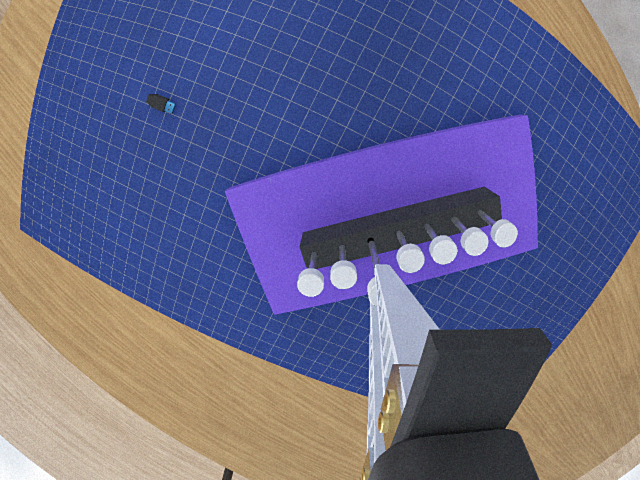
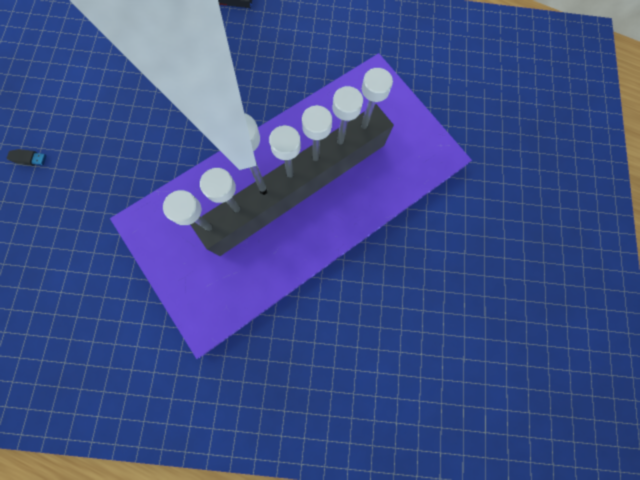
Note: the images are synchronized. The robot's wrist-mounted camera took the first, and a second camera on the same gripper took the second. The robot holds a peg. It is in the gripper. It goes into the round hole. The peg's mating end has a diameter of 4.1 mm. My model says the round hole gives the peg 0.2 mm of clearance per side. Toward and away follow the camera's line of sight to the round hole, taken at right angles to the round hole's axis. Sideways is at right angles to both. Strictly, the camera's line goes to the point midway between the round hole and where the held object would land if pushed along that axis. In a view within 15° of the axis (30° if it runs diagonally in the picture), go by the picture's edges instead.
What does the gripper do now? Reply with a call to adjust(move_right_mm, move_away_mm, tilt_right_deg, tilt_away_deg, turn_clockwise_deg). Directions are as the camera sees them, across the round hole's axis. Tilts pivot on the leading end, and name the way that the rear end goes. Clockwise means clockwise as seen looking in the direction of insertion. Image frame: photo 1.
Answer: adjust(0.0, 0.0, 0, 0, 0)
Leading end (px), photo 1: (371, 243)
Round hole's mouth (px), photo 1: (370, 240)
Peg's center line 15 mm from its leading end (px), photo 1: (374, 254)
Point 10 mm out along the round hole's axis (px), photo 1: (372, 247)
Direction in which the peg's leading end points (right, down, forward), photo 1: [0.04, -0.39, 0.92]
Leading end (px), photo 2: (262, 188)
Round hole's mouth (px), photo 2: (263, 191)
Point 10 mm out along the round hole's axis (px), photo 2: (261, 184)
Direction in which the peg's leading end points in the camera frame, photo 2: [-0.03, 0.20, 0.98]
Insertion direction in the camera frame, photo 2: [-0.03, 0.20, 0.98]
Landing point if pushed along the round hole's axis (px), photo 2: (263, 191)
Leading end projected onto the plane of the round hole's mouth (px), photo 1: (370, 240)
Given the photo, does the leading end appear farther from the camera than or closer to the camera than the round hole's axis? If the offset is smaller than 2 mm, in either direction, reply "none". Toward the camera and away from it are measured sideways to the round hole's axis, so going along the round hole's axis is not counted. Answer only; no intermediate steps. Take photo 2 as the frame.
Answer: none
